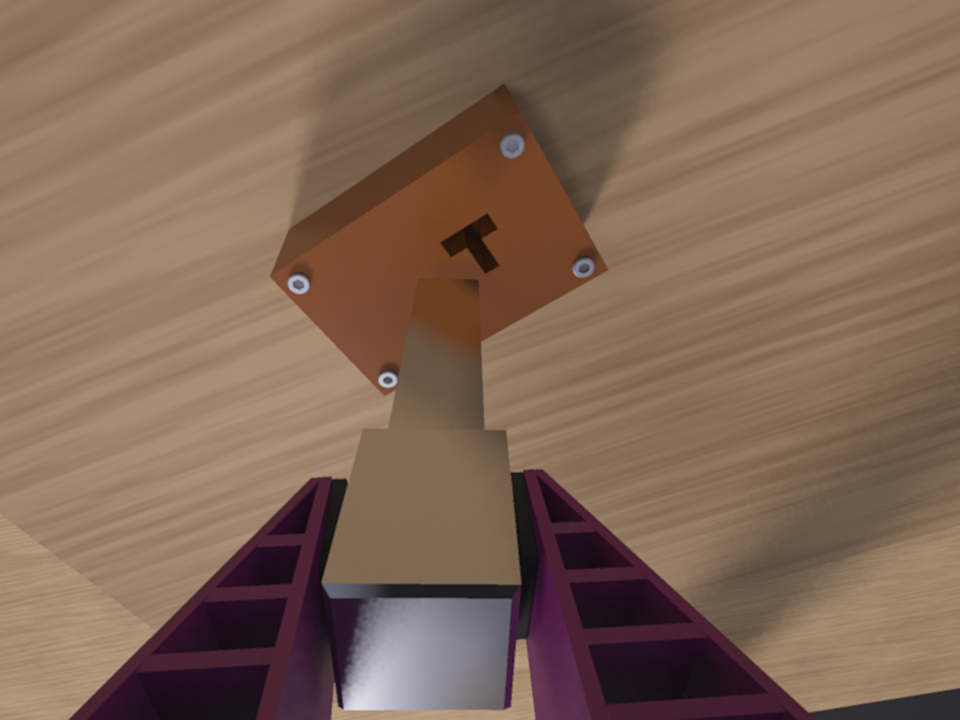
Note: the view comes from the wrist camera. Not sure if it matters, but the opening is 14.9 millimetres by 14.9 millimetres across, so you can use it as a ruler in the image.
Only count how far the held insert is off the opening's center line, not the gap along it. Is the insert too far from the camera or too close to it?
Too far from the camera, by 5.2 mm.
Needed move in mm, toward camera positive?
5.2 mm
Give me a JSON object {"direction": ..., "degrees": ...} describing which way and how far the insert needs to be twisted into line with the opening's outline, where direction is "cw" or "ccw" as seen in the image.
{"direction": "ccw", "degrees": 34}
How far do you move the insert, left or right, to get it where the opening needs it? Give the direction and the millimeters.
9.7 mm right
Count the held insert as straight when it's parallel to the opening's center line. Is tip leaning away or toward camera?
away
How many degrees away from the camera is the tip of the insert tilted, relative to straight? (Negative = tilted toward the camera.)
8°
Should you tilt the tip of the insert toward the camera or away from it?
toward
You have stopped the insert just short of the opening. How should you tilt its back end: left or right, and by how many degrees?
Right, 3°
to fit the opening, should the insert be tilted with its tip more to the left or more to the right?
left
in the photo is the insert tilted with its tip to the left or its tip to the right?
right
